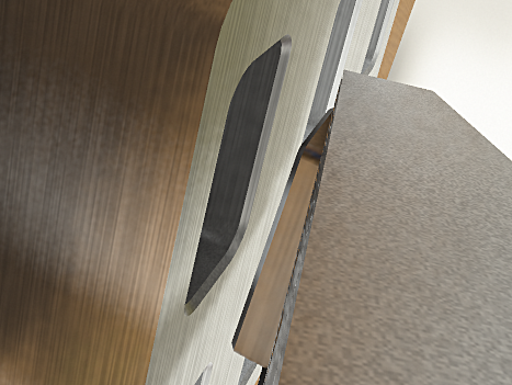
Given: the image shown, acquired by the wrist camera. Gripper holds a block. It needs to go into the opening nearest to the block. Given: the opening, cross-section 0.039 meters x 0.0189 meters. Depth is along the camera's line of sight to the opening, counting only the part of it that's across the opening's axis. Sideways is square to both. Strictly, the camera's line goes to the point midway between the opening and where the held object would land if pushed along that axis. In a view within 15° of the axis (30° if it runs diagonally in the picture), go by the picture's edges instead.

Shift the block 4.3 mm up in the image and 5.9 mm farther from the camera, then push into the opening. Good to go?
No. Swing the block's back end 3° up in the image and 2° closer to the camera, pivoting on its leading end. Then make that move, and slide it straight in.
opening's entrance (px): (239, 173)
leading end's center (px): (280, 226)
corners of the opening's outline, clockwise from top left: (238, 80), (293, 34), (241, 243), (184, 320)
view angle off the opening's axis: 75°
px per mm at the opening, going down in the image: 7.2
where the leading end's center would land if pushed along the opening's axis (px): (216, 199)
